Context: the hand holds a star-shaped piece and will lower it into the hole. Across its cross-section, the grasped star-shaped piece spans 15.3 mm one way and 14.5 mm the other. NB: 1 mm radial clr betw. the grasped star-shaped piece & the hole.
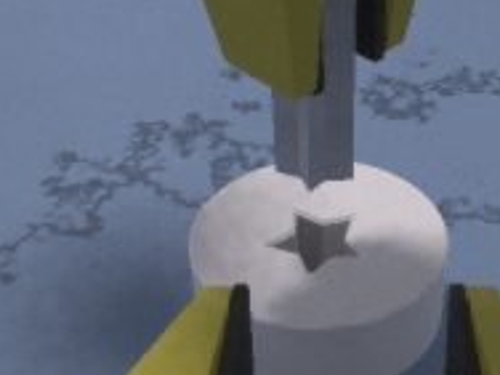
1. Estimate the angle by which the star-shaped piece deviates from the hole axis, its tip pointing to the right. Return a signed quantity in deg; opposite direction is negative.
0
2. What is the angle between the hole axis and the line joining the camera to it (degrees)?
49°
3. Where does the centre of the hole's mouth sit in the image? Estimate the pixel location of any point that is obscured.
[318, 239]
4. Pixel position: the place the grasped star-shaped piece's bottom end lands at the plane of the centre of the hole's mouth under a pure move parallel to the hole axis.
[317, 236]
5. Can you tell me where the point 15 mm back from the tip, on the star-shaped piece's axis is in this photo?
[315, 106]
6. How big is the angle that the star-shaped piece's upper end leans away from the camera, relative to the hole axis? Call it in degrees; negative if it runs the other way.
0
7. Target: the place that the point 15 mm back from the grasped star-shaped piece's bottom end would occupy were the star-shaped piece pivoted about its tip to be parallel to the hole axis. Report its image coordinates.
[315, 106]
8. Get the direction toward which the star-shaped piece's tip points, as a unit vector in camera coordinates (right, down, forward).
[-0.01, 0.69, 0.72]
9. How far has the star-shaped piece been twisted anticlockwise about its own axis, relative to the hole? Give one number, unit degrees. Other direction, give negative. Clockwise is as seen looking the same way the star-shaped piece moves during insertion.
0
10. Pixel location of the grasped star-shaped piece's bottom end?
[316, 171]
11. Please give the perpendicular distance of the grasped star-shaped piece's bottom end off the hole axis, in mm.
1 mm
